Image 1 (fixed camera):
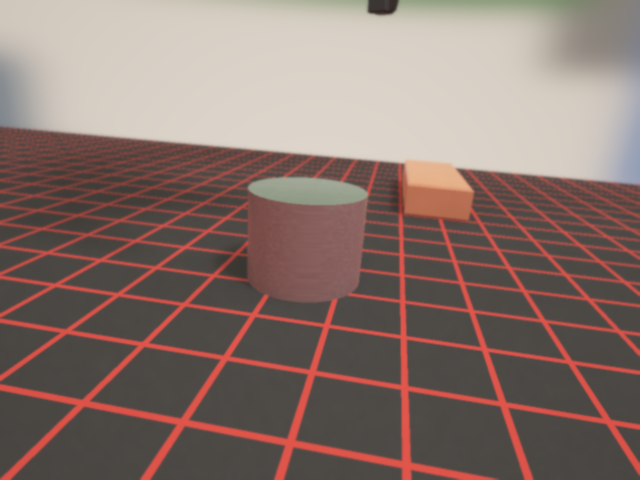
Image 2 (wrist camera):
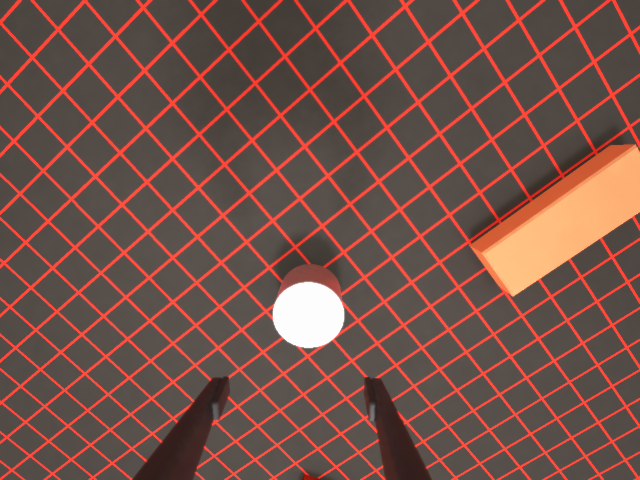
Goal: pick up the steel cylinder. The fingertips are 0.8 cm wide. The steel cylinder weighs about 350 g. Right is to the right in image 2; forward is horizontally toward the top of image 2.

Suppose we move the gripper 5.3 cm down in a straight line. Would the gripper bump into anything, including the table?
No.
